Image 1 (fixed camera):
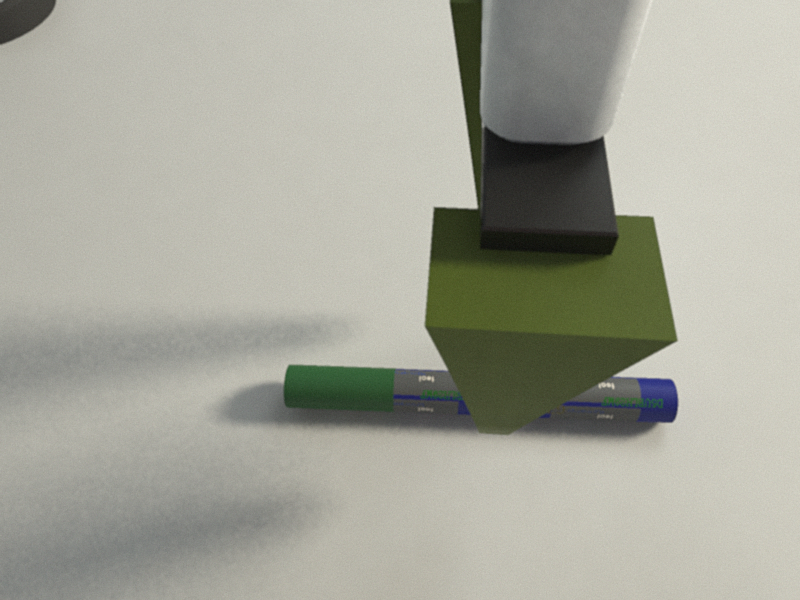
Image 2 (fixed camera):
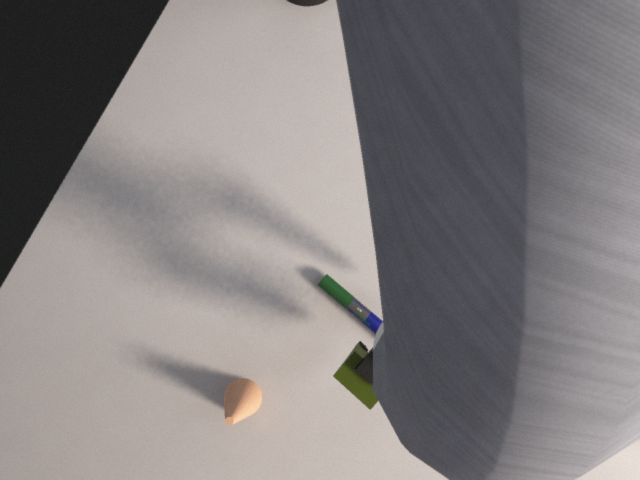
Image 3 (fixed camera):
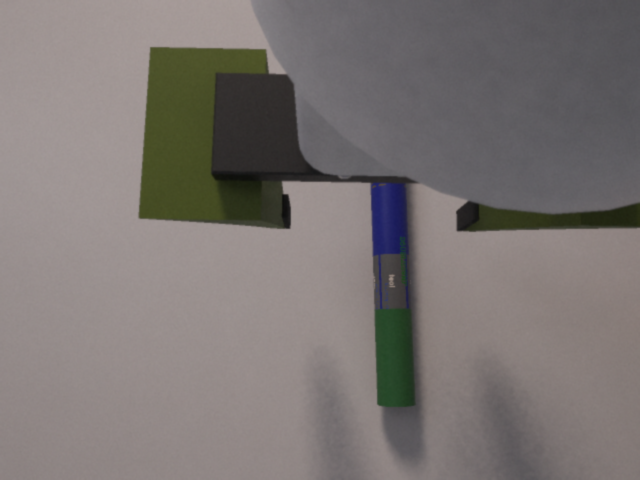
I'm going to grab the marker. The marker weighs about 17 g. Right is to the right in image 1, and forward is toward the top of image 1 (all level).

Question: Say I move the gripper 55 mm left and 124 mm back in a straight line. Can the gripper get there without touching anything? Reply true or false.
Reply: false
